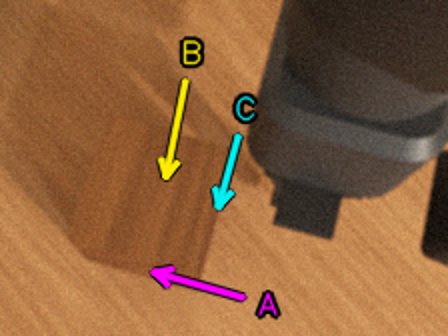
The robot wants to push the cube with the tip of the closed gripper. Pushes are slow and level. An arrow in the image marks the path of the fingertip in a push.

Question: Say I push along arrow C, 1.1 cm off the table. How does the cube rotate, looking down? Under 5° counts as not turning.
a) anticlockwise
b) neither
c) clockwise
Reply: c
